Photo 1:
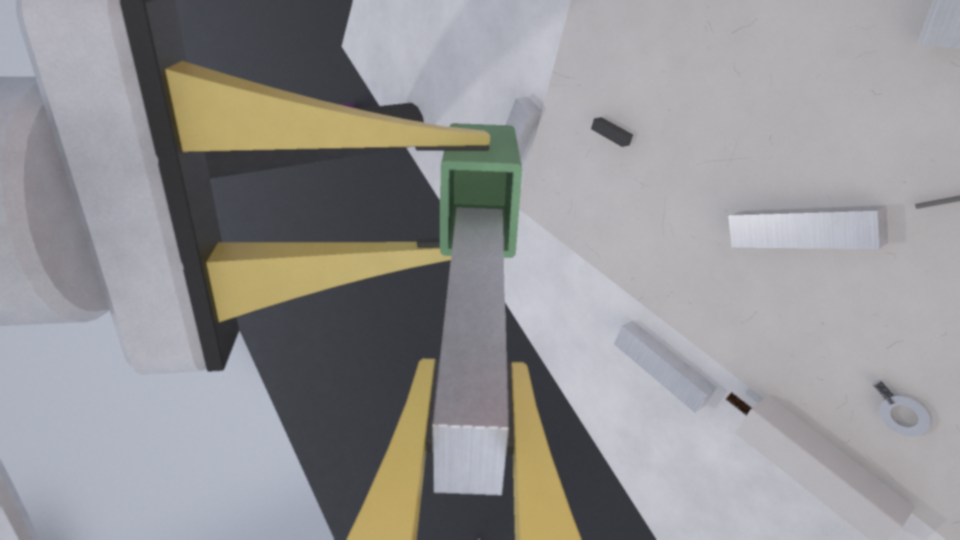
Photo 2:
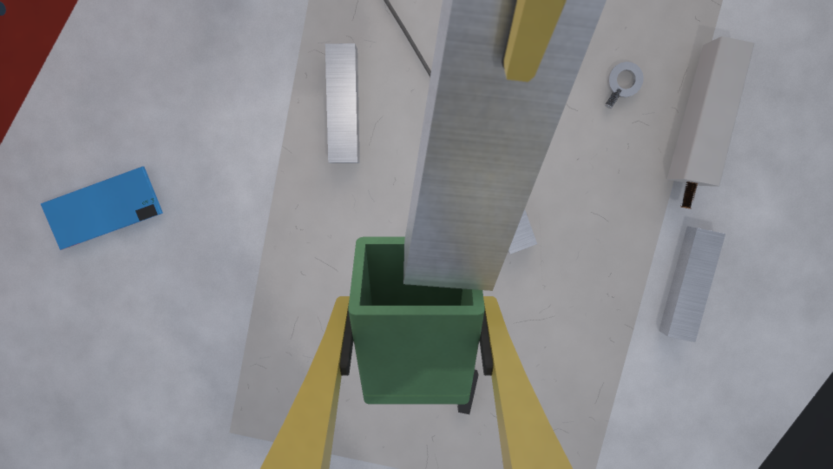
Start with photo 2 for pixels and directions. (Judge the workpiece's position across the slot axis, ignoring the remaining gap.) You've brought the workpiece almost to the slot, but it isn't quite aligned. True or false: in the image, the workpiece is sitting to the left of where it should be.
False
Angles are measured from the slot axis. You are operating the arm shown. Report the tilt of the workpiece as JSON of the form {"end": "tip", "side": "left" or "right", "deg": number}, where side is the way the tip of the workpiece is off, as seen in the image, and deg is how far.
{"end": "tip", "side": "left", "deg": 7}
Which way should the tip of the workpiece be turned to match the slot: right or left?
Right
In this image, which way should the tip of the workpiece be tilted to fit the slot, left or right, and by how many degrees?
Right, 7 degrees
